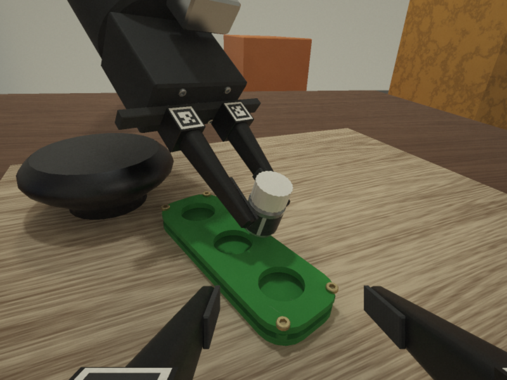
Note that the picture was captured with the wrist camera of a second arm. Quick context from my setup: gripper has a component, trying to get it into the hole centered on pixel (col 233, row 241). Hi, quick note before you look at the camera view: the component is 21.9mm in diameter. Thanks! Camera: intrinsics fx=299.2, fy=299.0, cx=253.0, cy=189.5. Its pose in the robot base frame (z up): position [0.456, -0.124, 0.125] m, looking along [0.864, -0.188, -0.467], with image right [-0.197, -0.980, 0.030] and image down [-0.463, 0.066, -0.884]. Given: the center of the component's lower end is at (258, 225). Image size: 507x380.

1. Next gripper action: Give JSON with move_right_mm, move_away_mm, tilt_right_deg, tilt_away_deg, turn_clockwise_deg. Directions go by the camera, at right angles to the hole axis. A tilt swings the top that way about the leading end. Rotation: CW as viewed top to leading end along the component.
{"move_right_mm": -15.4, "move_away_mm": -4.1, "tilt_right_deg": -12, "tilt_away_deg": 13, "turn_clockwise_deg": 0}

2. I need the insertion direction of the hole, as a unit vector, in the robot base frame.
[0.00, 0.00, -1.00]

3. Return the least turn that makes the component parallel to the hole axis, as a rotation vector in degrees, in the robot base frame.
[-9, 15, 0]

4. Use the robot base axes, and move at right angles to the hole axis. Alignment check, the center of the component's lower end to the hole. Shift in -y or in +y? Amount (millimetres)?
+y, 16 mm
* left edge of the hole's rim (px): (213, 241)
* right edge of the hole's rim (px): (252, 241)
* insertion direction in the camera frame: [-0.03, 0.88, 0.47]
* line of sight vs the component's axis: 44.8°
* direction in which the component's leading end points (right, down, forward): [-0.24, 0.74, 0.63]
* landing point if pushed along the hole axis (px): (258, 237)
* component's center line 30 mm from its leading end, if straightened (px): (260, 181)
